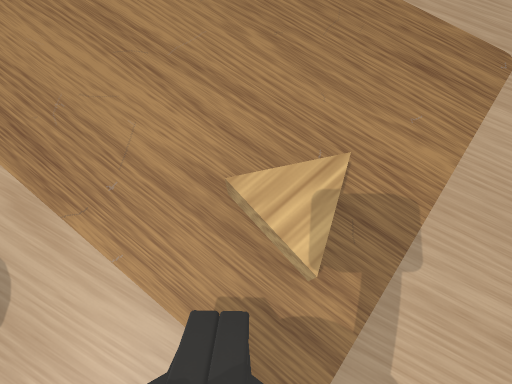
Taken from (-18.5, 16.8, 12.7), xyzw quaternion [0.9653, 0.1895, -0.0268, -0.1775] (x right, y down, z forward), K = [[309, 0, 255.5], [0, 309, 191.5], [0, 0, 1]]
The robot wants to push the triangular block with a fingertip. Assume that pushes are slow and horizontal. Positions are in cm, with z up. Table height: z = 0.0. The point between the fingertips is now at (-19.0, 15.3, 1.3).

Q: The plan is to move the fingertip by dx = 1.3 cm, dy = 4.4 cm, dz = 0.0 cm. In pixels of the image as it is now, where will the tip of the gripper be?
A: (300, 239)

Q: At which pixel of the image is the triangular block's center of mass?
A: (294, 206)

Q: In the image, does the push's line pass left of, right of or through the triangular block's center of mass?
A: Right of it

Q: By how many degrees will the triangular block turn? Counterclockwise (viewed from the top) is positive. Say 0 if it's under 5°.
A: 30
